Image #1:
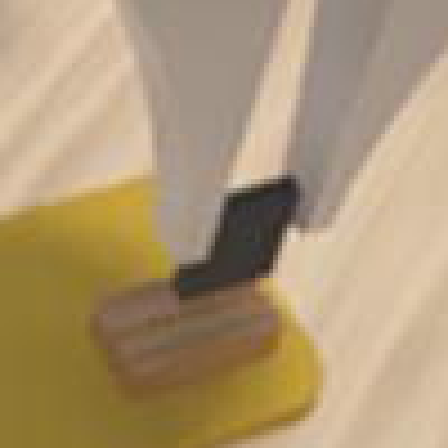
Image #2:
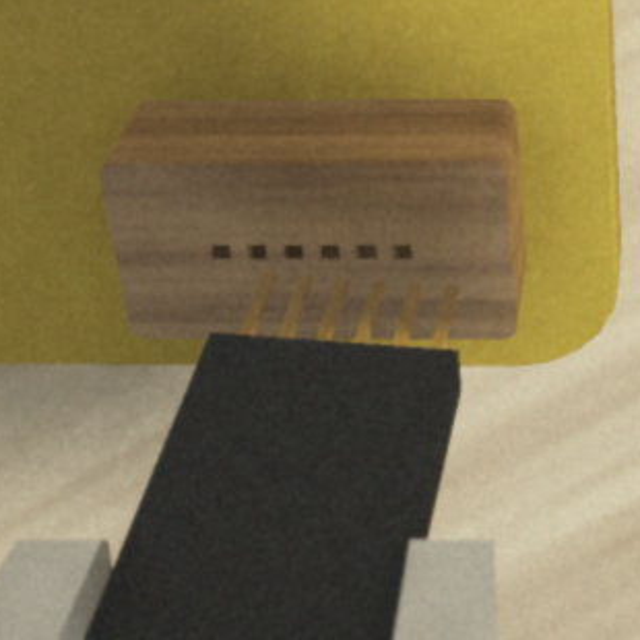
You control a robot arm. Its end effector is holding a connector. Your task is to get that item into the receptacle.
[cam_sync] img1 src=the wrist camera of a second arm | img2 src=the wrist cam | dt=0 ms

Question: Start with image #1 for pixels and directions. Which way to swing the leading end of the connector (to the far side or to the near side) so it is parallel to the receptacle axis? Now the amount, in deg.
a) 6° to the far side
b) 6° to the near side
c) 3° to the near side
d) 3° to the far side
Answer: b
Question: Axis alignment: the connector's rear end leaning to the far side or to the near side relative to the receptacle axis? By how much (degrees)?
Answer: Near side, 6°
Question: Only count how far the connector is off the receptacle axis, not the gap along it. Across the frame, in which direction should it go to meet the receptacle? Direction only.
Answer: left
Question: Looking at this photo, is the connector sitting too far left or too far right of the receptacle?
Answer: It's sitting too far right.
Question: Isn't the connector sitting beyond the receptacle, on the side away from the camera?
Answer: Yes
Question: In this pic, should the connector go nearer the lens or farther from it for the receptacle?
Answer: Nearer
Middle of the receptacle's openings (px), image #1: (189, 312)
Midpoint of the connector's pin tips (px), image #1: (214, 304)
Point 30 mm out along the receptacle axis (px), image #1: (221, 191)
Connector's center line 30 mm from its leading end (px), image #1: (247, 199)
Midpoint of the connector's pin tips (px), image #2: (361, 282)
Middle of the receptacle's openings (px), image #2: (311, 253)
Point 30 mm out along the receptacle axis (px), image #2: (194, 606)
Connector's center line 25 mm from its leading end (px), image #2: (259, 602)
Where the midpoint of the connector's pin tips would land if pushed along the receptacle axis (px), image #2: (365, 265)
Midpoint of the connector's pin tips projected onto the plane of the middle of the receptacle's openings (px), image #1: (212, 311)
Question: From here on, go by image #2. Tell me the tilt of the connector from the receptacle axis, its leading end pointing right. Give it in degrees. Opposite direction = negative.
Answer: +1
